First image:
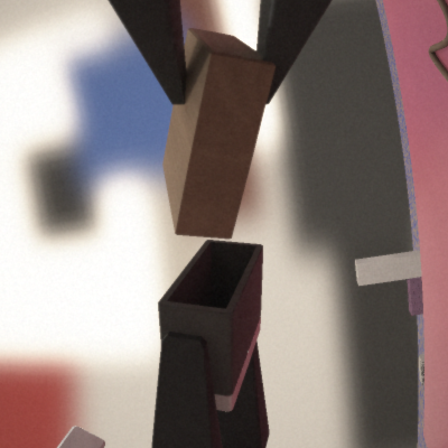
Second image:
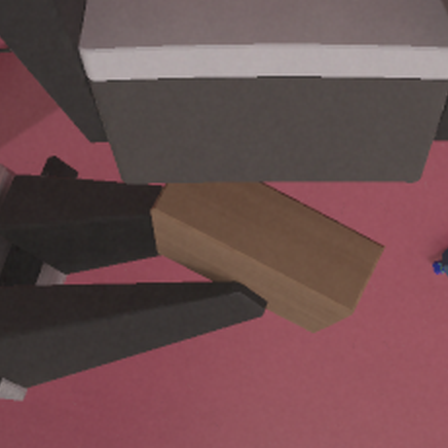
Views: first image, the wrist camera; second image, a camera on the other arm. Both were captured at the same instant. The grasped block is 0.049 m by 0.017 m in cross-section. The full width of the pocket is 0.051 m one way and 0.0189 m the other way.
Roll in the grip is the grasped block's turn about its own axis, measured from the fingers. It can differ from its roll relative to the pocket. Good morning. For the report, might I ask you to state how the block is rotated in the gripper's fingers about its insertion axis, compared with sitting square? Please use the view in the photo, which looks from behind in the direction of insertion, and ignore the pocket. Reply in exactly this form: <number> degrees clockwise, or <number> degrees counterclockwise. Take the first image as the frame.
11 degrees counterclockwise
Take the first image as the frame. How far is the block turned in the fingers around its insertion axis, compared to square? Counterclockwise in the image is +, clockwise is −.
11°
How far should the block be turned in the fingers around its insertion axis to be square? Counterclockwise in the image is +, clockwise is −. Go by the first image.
-11°
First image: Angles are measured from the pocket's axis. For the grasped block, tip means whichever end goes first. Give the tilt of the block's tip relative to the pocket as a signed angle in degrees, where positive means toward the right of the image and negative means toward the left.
-12°
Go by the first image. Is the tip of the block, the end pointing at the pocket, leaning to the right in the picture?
No
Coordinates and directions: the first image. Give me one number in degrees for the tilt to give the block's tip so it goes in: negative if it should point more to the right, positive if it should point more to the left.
-12°
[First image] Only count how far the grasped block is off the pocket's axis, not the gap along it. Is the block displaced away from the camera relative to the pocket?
Yes
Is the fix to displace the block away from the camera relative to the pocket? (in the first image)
No
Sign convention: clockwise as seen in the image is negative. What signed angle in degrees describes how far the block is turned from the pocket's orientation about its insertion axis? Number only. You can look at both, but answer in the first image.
26
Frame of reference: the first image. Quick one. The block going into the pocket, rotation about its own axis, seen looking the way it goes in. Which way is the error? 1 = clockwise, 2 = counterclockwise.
2
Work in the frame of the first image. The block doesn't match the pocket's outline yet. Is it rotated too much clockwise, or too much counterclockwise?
It's rotated too much counterclockwise.
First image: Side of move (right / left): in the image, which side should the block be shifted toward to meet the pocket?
Right
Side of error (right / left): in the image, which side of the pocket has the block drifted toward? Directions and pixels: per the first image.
Left
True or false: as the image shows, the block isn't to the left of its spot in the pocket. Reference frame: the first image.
False
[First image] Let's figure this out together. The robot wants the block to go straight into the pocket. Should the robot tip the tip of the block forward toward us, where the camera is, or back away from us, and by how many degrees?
Forward toward us, 10 degrees.
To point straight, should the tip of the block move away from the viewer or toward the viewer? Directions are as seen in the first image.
toward
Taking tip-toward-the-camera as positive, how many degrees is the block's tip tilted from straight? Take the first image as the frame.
-10 degrees
